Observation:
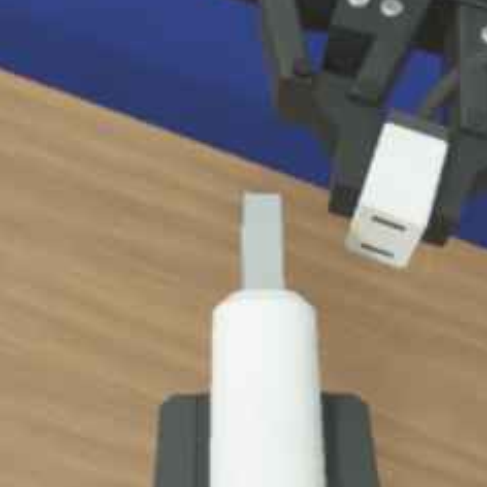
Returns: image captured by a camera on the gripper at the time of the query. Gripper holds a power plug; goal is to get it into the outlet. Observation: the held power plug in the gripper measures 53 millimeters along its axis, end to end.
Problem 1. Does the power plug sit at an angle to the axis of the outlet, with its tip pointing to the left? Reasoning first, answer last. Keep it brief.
Tip at (259, 209)
30 mm back along its center line: (262, 381)
If it were straight, that would be at (194, 367)
The difference has a component of 68.6 px to the right
At about 6.29 px/mm, that's 68.6 / 6.29 = 10.9 mm
Its back end leans asin(10.9 / 30) = 21° that way, so its tip points to the left
So: Yes
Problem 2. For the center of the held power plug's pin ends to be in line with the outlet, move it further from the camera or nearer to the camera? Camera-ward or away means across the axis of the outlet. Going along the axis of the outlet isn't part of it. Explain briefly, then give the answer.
Tip at (259, 209), outlet at (382, 237)
Gap along the axis ≈ 11.8 mm
Pushed straight in, it lands at (281, 157)
Its miss has a component of 39.7 px nearer to the camera
Scale that way ≈ 2.47 px/mm
Offset = 39.7 / 2.47 = 16.1 mm
So: Further
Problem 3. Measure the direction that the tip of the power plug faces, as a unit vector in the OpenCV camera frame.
[-0.02, -0.81, 0.59]
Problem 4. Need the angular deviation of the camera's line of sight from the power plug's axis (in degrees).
64°
